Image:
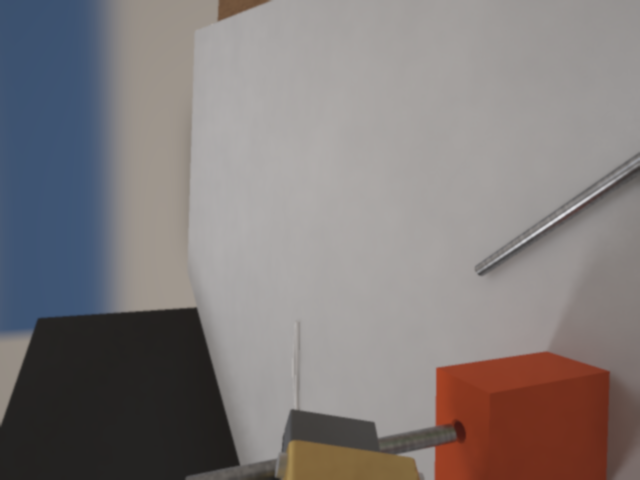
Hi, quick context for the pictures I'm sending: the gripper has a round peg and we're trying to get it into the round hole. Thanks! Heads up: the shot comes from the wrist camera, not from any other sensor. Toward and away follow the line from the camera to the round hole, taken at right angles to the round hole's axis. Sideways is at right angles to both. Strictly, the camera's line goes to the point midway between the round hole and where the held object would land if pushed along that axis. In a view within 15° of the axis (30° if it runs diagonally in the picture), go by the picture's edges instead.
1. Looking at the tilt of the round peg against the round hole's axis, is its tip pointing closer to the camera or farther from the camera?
closer
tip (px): (452, 432)
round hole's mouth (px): (458, 431)
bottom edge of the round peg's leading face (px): (454, 442)
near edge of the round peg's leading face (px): (455, 432)
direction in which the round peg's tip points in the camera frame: [0.98, -0.12, 0.17]
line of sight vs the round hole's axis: 54 deg
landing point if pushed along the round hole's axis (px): (458, 431)
